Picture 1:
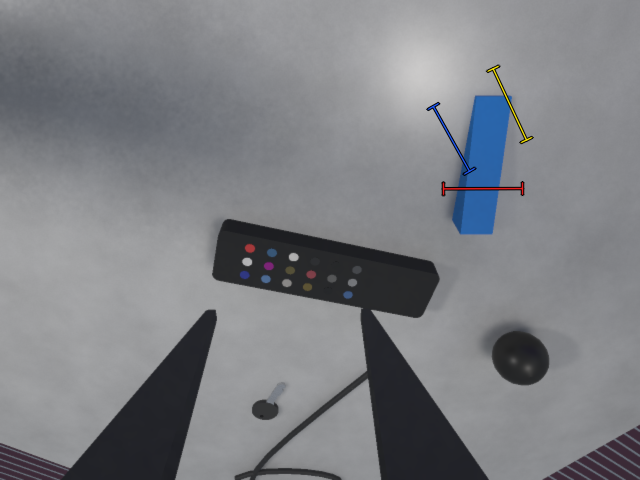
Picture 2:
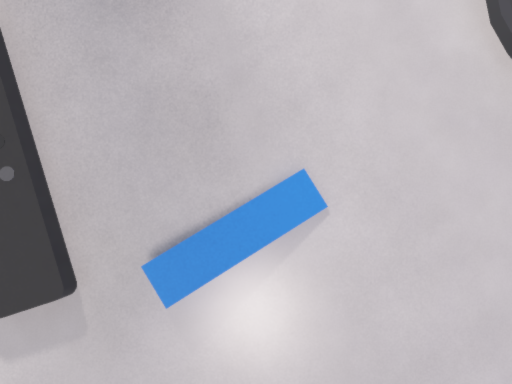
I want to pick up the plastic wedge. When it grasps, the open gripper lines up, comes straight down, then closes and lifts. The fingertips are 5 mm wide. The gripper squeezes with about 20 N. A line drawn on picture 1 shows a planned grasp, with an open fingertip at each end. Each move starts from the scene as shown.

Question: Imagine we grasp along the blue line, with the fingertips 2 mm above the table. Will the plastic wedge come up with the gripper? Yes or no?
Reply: No

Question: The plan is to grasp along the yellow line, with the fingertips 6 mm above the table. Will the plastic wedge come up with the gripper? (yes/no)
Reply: no
